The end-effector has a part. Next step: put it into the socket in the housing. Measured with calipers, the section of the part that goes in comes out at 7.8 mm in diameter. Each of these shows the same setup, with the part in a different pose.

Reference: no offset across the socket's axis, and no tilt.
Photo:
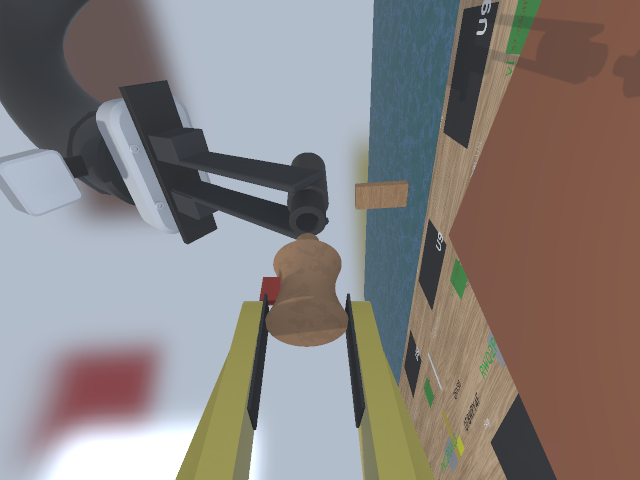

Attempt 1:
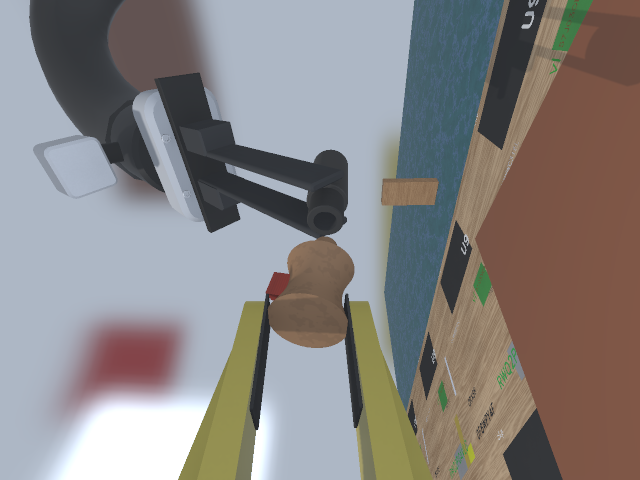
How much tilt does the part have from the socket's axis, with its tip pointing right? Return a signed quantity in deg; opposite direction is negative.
5

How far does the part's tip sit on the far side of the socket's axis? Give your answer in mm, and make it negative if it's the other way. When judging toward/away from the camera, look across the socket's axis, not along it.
0.9

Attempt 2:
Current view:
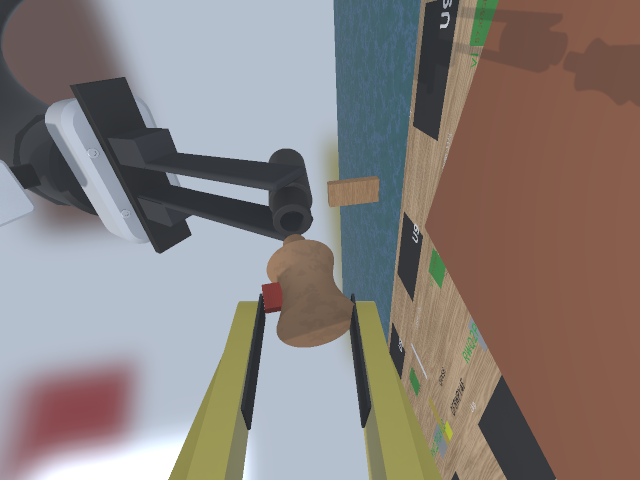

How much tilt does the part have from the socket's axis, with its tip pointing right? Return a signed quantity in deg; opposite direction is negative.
-7

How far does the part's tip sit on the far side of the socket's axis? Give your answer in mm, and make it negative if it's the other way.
3.7

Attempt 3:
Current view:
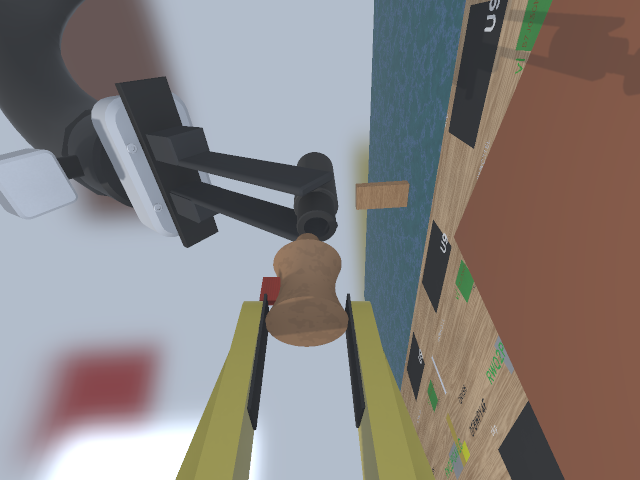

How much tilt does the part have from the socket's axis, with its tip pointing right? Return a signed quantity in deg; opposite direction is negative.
0

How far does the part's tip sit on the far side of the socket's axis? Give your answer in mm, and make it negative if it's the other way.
3.2

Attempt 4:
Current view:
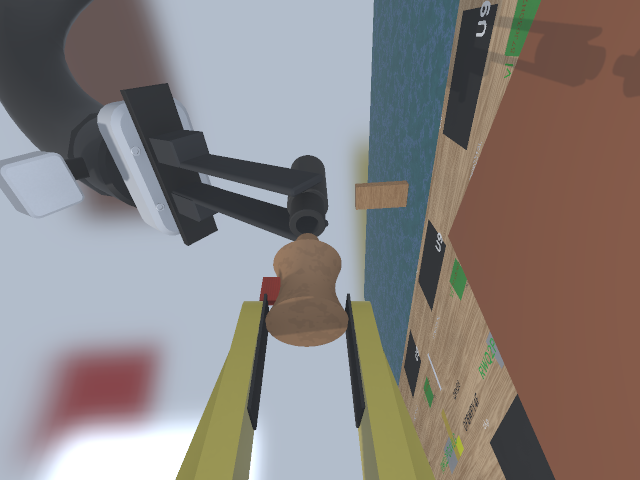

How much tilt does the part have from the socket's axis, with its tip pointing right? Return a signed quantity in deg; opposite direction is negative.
0

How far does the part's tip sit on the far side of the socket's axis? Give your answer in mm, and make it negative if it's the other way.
-1.5

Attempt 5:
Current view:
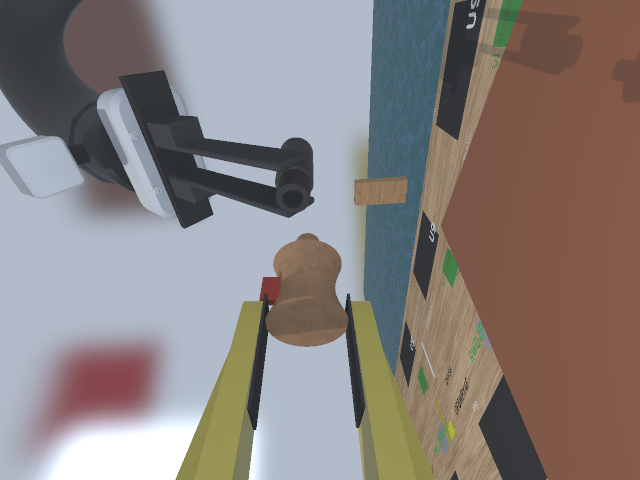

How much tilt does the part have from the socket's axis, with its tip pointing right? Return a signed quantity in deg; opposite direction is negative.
0

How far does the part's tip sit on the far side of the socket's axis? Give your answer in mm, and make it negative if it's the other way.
0.9

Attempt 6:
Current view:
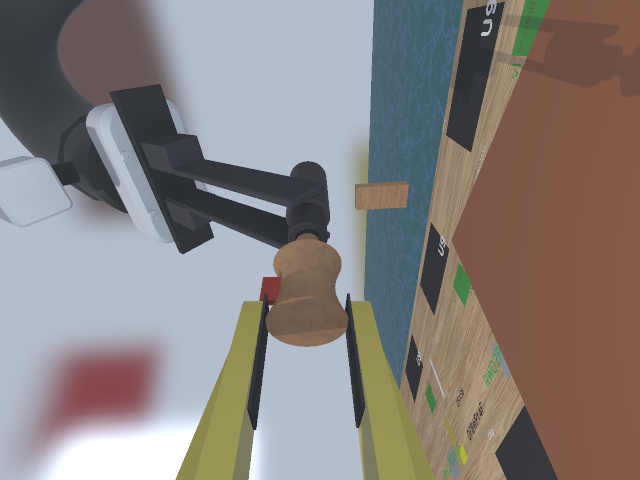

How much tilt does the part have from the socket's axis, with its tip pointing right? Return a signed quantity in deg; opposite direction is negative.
0

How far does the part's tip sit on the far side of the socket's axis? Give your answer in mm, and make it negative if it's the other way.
0.0

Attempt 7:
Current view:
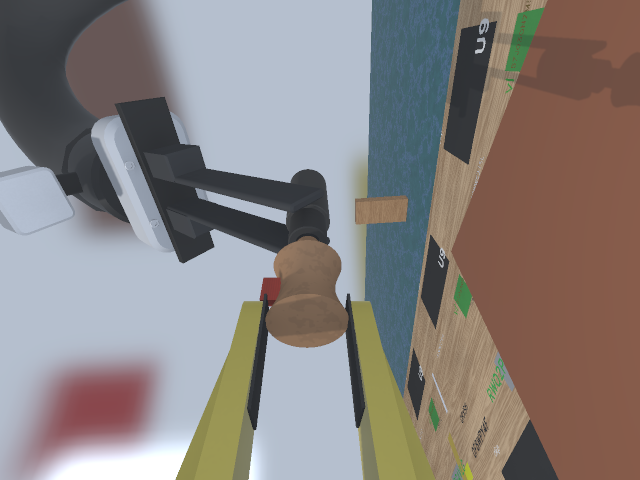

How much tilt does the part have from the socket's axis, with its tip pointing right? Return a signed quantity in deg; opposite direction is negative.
0

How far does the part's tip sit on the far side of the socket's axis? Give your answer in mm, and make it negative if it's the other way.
-0.3
